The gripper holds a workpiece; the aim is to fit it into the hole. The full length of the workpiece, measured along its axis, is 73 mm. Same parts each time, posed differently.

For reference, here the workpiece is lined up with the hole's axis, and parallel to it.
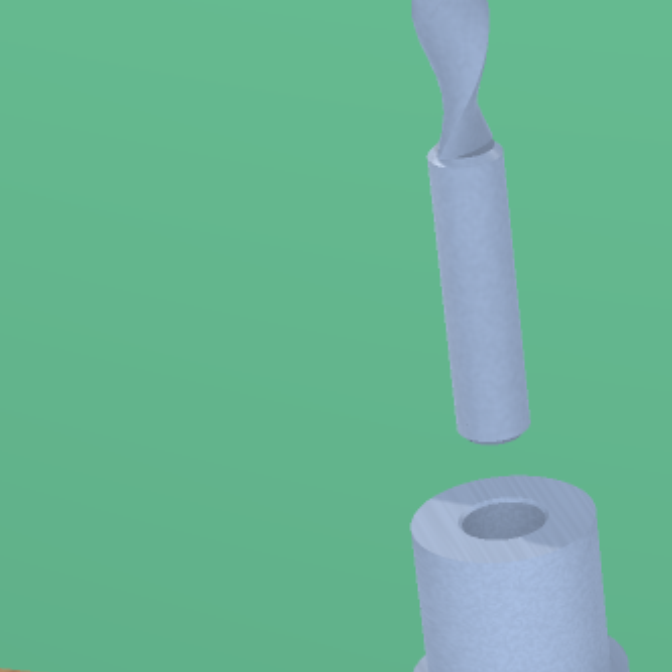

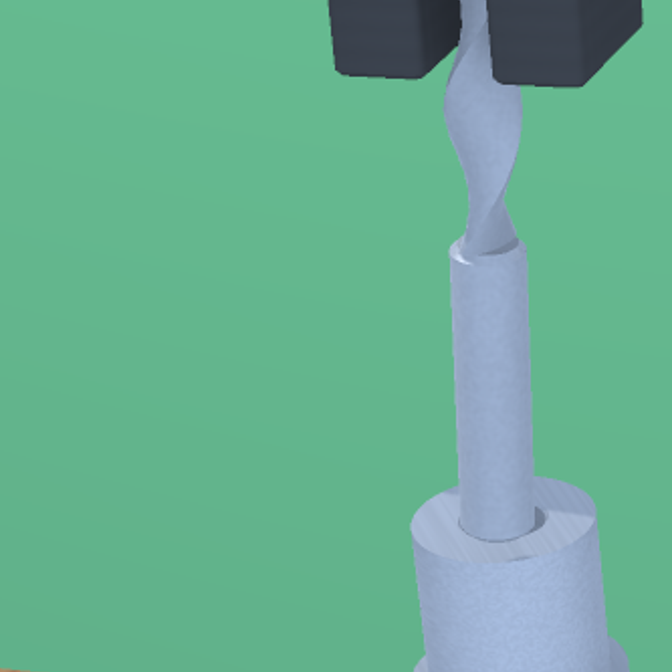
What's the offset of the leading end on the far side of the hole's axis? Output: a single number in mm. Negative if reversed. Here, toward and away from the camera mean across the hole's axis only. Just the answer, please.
-11.3

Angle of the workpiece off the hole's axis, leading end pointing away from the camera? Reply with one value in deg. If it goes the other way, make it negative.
1
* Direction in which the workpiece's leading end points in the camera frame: [0.00, 0.87, 0.49]

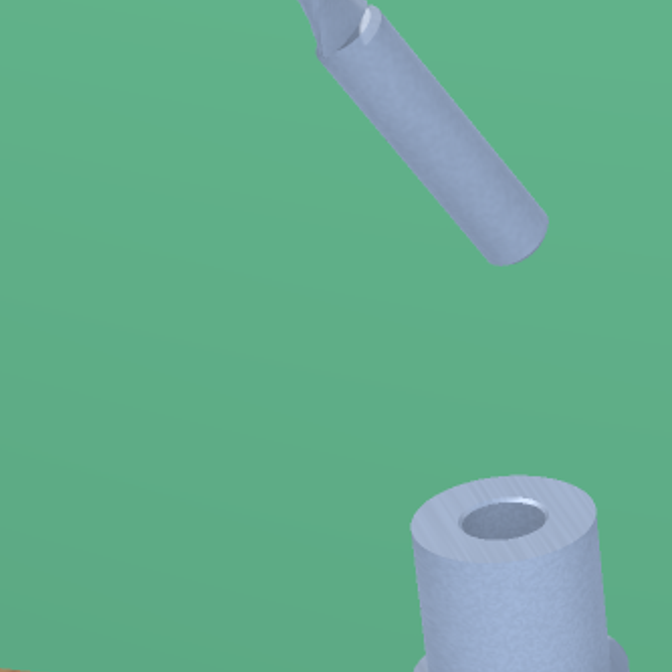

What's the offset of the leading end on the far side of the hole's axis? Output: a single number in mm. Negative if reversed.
1.6

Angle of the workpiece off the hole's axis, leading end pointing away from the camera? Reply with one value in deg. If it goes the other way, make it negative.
15
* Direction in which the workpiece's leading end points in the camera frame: [0.50, 0.59, 0.63]

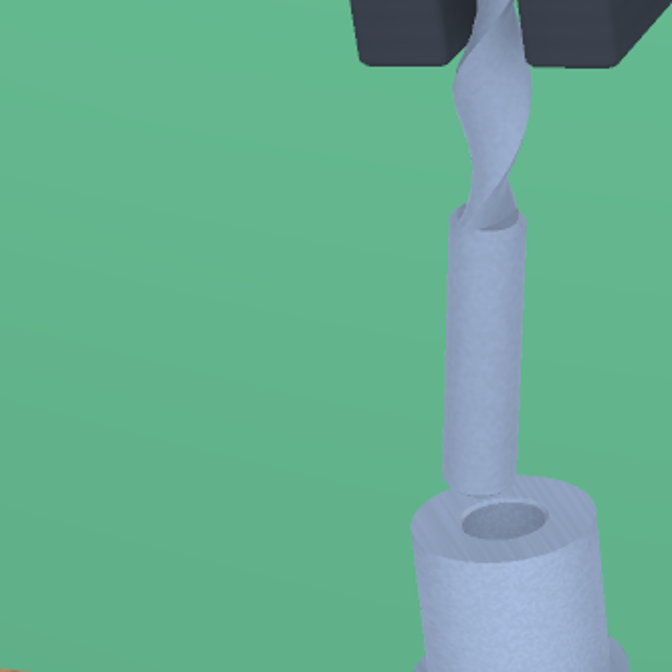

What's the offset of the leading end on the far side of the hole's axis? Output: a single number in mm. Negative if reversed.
-5.3

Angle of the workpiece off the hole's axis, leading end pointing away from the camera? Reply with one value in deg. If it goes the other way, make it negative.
9
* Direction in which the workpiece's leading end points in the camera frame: [-0.06, 0.80, 0.60]
